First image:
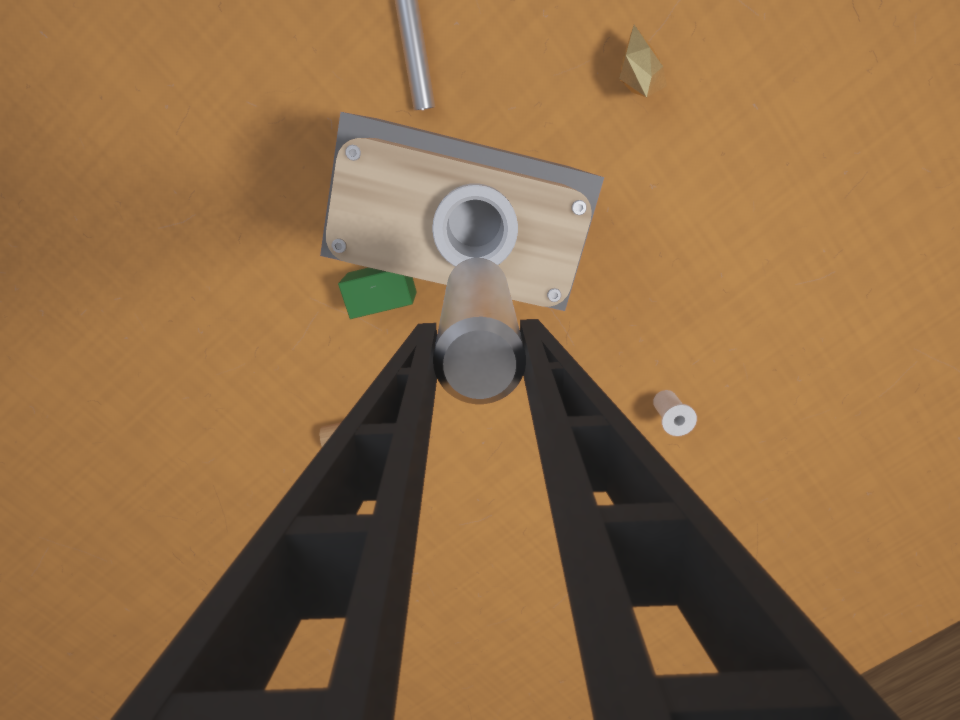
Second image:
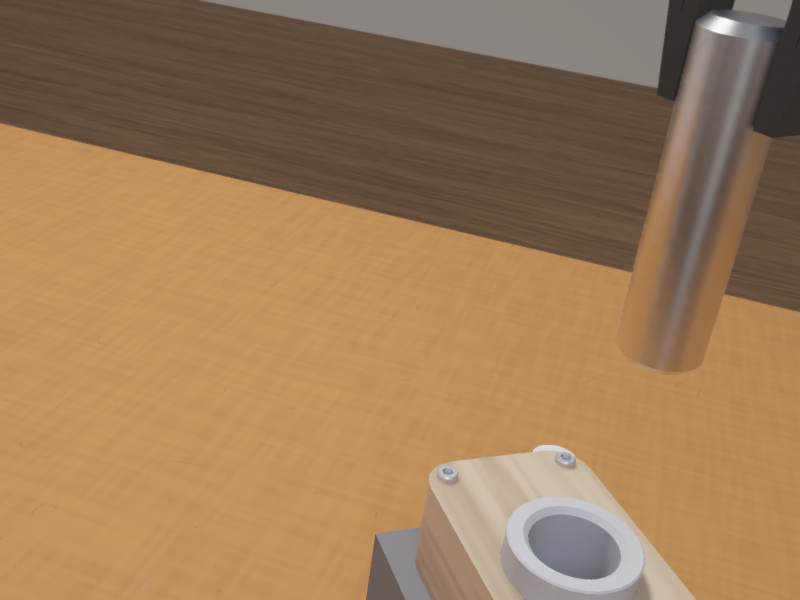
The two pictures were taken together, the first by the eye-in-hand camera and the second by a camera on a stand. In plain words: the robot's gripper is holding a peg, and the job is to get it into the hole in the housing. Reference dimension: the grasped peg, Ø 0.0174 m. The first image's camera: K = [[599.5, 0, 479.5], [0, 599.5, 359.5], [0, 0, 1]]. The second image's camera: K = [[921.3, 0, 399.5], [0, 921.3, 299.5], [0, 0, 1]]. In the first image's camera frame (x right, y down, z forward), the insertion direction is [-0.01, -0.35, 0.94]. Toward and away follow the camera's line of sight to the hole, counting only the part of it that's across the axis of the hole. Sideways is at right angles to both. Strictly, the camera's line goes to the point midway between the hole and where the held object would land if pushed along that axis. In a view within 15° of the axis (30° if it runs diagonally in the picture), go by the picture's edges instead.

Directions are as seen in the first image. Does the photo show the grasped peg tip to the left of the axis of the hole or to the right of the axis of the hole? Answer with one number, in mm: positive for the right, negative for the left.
0.2

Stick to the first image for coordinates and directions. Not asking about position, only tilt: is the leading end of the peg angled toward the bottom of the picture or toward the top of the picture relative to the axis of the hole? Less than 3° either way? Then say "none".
none

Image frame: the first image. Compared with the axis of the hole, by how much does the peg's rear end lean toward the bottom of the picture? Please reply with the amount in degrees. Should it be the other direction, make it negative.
-1.1

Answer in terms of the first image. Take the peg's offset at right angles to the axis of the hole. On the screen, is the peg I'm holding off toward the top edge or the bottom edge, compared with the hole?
bottom

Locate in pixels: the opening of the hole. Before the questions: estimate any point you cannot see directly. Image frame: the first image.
(475, 229)

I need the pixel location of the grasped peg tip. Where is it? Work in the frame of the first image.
(477, 286)

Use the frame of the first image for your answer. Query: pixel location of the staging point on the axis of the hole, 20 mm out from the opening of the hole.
(475, 238)

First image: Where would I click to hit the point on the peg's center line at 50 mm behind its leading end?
(478, 338)

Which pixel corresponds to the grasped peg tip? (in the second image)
(656, 356)

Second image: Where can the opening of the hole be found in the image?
(575, 541)

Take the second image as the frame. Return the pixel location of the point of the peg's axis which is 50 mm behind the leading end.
(724, 113)

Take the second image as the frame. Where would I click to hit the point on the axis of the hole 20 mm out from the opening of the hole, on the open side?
(595, 466)

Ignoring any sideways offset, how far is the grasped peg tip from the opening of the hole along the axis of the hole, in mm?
44.3 mm

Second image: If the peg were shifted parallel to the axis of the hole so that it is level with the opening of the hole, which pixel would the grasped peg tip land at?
(607, 527)

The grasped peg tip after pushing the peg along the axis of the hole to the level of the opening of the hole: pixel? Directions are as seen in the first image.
(476, 257)

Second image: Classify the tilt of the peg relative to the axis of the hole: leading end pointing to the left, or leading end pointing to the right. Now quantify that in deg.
Right, 0.5°
